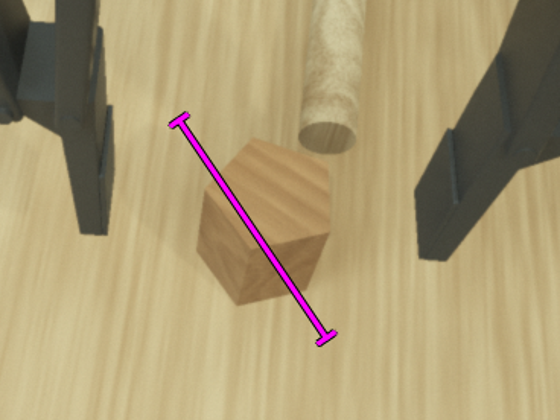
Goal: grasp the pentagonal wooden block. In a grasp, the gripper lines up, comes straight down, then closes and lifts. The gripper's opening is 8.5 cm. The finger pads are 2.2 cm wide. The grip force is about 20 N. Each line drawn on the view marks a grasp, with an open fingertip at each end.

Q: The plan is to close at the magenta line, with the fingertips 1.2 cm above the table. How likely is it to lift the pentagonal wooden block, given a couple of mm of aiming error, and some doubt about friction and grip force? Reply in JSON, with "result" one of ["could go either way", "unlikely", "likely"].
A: {"result": "likely"}
